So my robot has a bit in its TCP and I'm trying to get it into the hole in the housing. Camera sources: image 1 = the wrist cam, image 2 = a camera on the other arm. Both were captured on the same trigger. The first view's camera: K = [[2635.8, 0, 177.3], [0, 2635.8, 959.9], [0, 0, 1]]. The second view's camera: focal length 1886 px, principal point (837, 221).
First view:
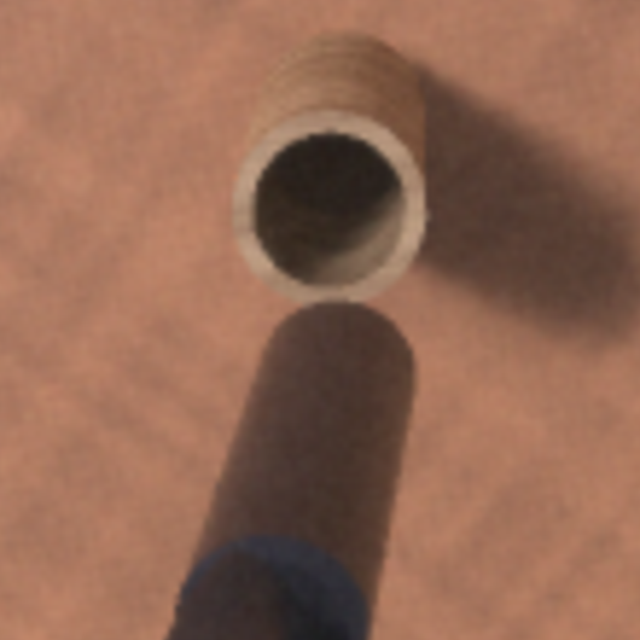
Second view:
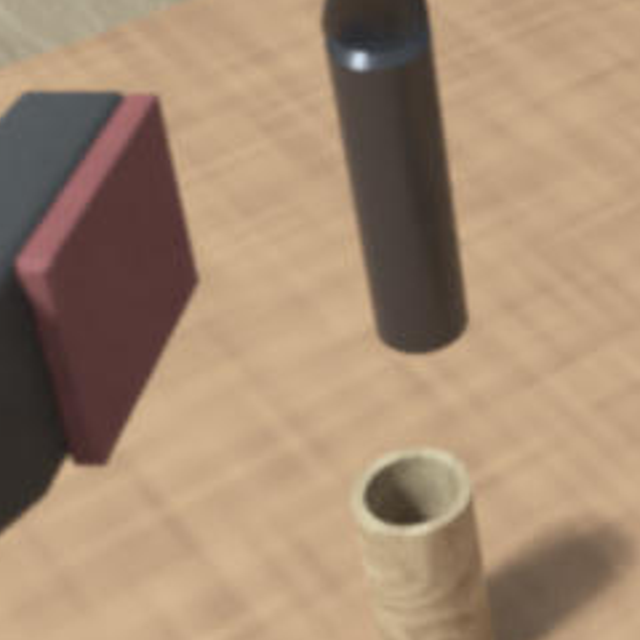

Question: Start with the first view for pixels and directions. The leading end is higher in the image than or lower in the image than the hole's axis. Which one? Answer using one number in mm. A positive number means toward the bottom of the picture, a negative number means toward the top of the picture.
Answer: +5
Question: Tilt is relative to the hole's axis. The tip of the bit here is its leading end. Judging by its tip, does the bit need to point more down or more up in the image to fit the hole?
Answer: down
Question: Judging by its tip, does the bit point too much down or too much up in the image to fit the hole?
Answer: up
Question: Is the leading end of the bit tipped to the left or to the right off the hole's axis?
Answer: right
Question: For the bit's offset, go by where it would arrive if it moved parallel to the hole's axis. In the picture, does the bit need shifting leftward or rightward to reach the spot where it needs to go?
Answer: It needs shifting leftward.
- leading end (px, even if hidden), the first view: (338, 372)
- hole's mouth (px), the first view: (328, 211)
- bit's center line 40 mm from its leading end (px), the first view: (284, 580)
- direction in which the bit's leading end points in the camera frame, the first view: [0.14, -0.51, 0.85]
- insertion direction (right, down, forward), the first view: [0.08, -0.49, 0.87]
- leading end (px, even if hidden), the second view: (423, 327)
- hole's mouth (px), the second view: (411, 490)
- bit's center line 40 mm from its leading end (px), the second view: (385, 87)
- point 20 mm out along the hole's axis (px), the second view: (393, 388)
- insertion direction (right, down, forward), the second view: [-0.02, 0.77, 0.63]
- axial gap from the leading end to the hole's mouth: 31 mm
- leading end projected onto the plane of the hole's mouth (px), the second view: (448, 488)
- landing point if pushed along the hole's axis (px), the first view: (348, 268)
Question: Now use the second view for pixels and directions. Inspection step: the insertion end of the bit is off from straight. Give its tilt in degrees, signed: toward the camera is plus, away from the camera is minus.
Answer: -4°
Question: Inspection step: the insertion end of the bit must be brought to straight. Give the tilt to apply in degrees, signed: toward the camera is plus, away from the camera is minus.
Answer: 4°
